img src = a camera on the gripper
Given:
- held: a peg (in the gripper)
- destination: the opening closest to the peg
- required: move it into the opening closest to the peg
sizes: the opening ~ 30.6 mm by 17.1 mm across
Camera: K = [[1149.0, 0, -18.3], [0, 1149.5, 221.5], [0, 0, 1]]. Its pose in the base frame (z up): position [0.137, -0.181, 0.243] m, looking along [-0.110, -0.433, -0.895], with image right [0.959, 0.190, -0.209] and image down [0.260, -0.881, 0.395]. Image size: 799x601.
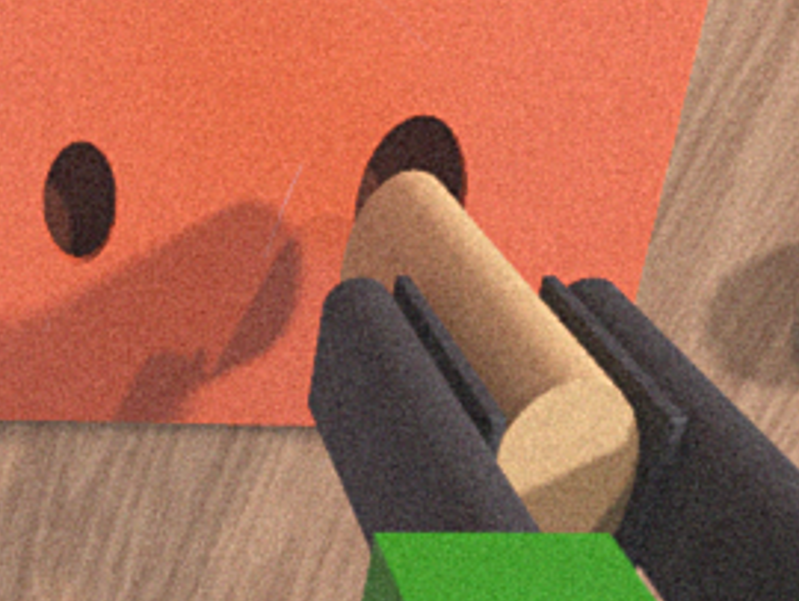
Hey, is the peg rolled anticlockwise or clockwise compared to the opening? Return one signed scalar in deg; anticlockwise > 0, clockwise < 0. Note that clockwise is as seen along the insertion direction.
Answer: -1
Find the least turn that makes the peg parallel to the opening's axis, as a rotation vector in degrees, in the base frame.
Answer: [-2, -3, 0]
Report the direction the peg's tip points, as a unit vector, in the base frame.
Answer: [-0.21, 0.00, -0.98]
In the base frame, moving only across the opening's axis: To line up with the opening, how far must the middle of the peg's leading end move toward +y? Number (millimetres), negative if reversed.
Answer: 3.6
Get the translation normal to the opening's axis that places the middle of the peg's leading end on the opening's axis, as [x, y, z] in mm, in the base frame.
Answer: [5.2, 3.6, -0.9]
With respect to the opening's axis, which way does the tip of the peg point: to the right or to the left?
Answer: Left
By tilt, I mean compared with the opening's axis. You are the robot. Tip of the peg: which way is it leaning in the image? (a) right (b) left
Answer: b
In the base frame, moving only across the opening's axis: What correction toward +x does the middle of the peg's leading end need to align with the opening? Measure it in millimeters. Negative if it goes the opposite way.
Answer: 5.2
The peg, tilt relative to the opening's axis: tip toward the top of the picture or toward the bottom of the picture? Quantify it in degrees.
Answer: Up, 3°
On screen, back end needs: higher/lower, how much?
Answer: Higher, 3°
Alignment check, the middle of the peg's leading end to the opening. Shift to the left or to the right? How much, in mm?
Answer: Right, 5.9 mm
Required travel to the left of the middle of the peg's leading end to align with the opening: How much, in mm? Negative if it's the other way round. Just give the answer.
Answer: -5.9
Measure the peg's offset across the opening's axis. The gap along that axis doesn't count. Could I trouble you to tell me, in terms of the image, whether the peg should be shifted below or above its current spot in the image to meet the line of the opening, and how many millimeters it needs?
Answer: Above, 2.5 mm
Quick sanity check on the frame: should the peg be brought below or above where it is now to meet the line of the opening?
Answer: Above
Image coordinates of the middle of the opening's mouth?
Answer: (409, 207)
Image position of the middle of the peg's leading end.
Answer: (397, 264)
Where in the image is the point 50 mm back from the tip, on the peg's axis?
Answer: (549, 488)
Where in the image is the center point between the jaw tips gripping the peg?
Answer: (458, 351)
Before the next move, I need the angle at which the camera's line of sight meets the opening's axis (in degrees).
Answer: 28°
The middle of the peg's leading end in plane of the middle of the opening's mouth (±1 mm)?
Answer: No
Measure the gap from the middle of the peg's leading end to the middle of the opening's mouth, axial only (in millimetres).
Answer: 15.7 mm
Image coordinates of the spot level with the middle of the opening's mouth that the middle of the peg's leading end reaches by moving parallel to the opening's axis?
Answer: (369, 221)
